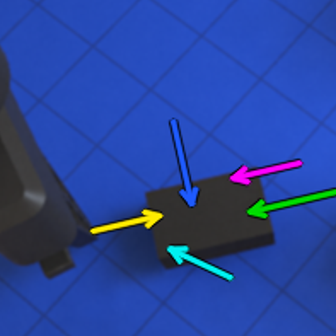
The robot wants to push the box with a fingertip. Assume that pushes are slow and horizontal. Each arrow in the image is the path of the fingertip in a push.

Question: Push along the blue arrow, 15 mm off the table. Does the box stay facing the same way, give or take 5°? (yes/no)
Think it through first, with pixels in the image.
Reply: The push goes from (173, 121) to (191, 203).
In the image, it goes mostly down.
The center of mass is at (211, 218).
The push's line passes left of the center of mass.
Pushing down, left of the center of mass, turns it counterclockwise.
Answer: no
